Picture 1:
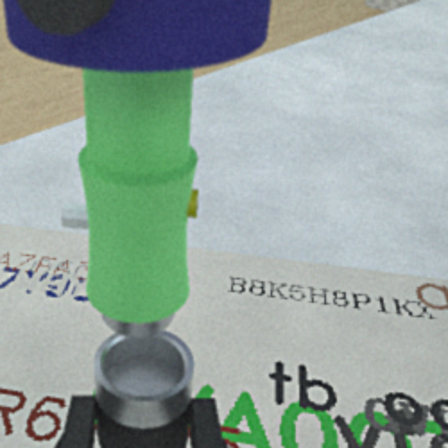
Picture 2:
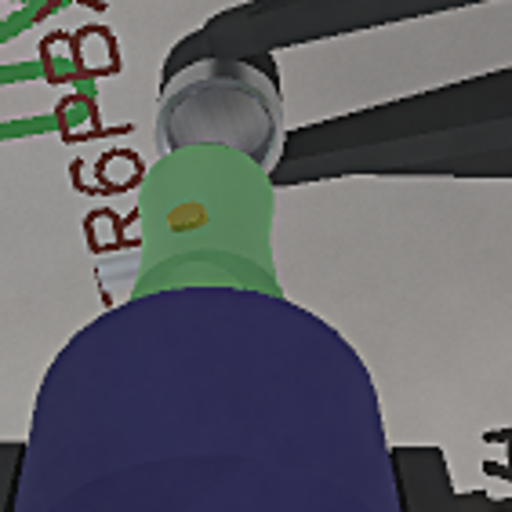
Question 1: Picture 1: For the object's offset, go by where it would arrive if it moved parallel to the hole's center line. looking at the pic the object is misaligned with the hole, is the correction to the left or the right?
to the right

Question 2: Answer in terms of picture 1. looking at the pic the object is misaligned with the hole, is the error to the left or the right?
to the left

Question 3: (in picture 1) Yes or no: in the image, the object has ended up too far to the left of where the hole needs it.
Yes

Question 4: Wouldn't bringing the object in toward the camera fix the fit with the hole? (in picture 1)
Yes
